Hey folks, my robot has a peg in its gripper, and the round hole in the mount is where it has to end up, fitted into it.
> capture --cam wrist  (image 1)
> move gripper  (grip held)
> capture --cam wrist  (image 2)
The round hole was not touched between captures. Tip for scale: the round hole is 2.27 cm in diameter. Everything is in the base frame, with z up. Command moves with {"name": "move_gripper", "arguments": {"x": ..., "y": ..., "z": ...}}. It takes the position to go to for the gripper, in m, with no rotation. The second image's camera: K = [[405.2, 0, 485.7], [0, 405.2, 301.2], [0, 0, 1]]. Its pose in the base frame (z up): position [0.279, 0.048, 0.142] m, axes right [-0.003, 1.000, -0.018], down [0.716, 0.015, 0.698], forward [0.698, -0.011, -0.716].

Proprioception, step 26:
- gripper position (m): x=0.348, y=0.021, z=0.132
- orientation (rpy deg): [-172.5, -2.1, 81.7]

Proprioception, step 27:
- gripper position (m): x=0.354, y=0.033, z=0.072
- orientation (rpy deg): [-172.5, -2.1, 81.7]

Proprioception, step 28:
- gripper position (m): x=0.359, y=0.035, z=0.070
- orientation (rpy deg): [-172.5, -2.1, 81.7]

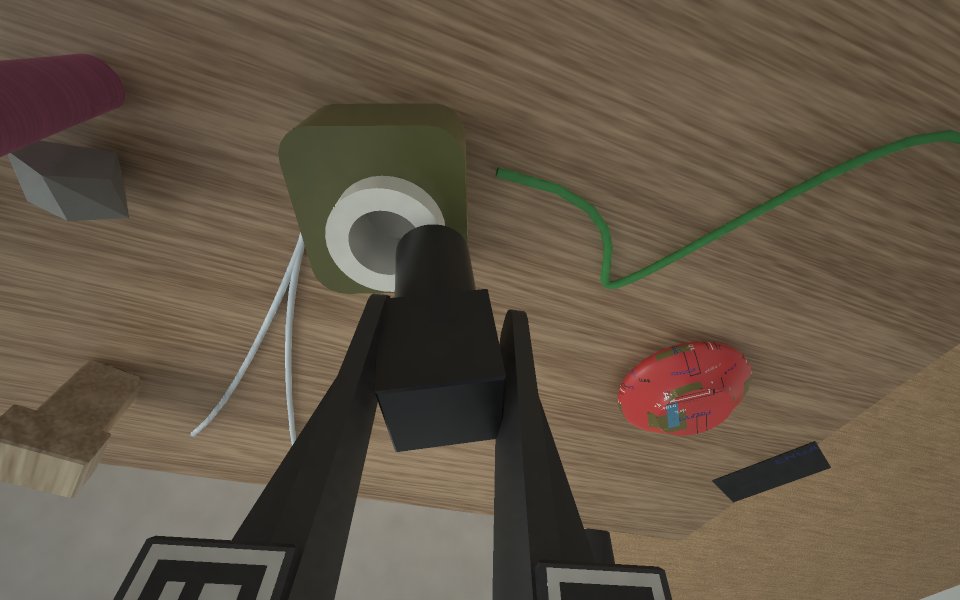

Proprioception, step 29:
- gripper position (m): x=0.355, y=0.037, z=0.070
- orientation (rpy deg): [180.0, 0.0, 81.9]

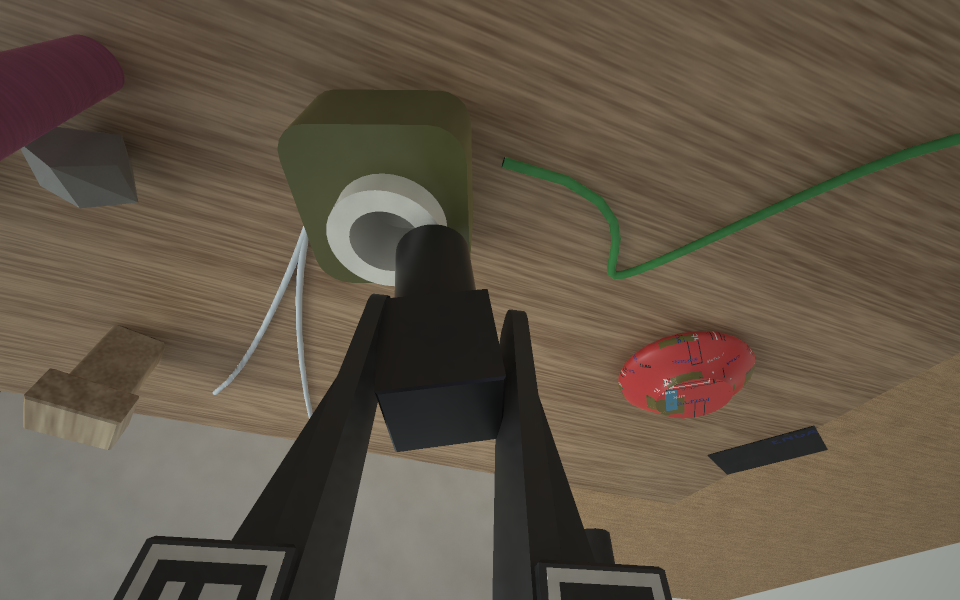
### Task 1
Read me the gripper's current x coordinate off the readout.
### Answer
0.355 m
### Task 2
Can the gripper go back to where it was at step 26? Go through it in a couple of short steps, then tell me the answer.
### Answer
Now at x=0.355, y=0.037, z=0.070
Move by x=-0.007, y=-0.016, z=0.062
x: 0.355 - 0.007 = 0.348
y: 0.037 - 0.016 = 0.021
z: 0.070 + 0.062 = 0.132
Answer: {"name": "move_gripper", "arguments": {"x": 0.348, "y": 0.021, "z": 0.132}}
